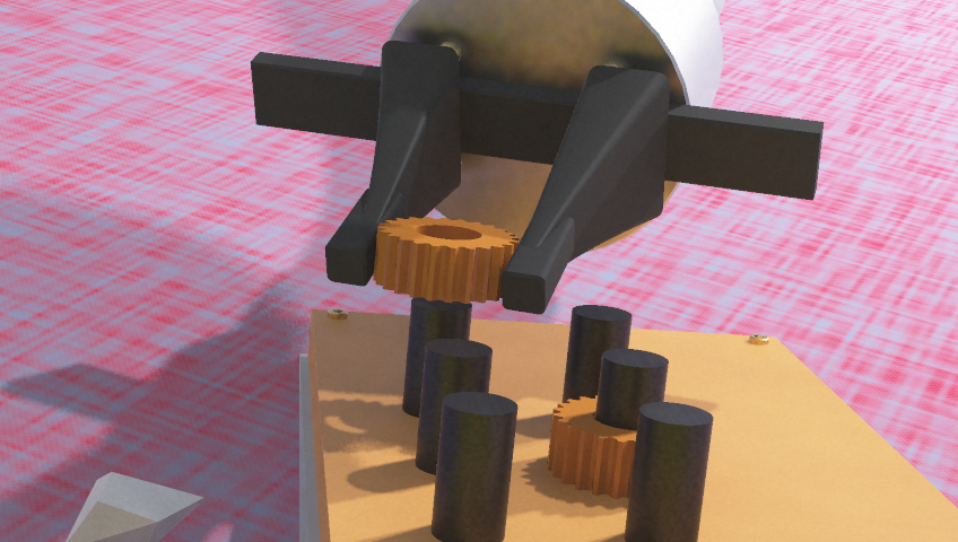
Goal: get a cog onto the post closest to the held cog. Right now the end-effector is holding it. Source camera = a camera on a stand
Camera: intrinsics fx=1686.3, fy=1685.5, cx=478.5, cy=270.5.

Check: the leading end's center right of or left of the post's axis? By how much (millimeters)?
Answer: 0.0 mm

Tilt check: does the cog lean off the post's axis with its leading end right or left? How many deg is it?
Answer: 0 deg

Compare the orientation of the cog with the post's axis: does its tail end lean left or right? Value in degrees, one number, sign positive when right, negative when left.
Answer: 0
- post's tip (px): [441, 302]
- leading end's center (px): [443, 284]
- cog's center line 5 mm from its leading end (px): [446, 257]
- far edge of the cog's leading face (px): [444, 270]
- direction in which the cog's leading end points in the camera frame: [-0.10, 0.97, 0.23]
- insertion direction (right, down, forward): [-0.09, 0.97, 0.22]
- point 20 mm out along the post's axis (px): [451, 192]
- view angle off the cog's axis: 76 deg
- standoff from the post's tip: 3.3 mm
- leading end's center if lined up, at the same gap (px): [443, 285]
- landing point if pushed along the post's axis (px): [442, 302]
